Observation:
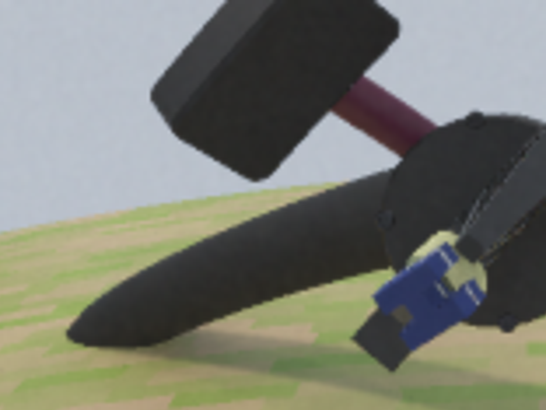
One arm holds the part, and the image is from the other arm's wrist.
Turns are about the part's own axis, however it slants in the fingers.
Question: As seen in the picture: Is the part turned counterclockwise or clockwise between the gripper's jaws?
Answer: Clockwise
